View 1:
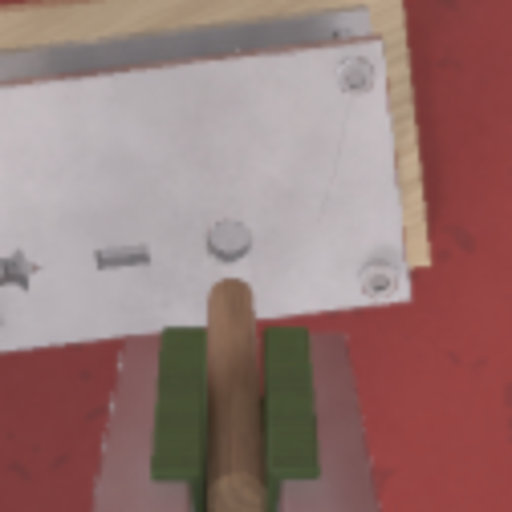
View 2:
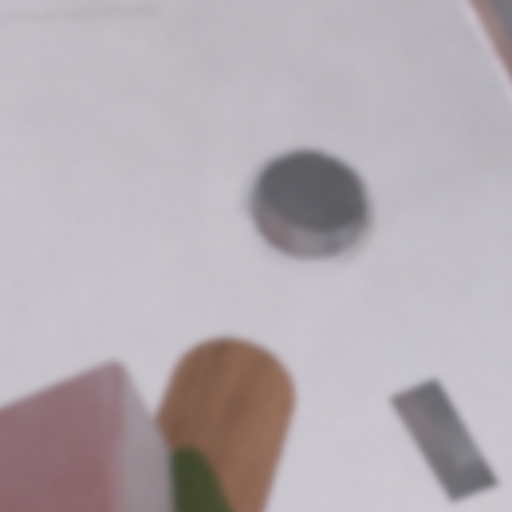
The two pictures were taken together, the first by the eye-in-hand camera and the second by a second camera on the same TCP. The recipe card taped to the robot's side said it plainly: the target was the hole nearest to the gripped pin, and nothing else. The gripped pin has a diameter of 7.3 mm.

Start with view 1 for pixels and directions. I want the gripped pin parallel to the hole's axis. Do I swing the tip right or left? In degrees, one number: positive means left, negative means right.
-1

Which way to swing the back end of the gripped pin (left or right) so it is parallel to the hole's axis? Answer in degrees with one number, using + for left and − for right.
1

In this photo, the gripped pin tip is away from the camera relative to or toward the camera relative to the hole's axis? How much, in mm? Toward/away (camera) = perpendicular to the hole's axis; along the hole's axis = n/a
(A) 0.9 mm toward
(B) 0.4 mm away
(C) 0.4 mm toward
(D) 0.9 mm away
A

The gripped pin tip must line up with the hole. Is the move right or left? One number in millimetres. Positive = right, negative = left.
-0.3

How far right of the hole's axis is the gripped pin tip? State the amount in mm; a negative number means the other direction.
0.3
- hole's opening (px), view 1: (229, 243)
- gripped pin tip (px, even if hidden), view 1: (230, 296)
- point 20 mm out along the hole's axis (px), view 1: (228, 295)
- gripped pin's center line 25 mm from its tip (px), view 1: (233, 380)
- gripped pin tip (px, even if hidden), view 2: (235, 386)
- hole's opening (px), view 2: (306, 212)
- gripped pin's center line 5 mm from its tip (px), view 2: (220, 431)
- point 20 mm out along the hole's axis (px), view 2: (257, 369)
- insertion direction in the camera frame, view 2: [0.17, -0.59, 0.79]
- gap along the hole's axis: 21.9 mm
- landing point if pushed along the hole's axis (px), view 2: (292, 211)
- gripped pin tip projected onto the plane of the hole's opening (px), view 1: (231, 238)

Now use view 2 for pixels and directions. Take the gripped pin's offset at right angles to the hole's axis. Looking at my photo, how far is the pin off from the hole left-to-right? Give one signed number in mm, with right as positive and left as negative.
-0.9 mm

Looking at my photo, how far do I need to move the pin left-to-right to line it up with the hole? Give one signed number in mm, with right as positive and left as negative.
+0.9 mm
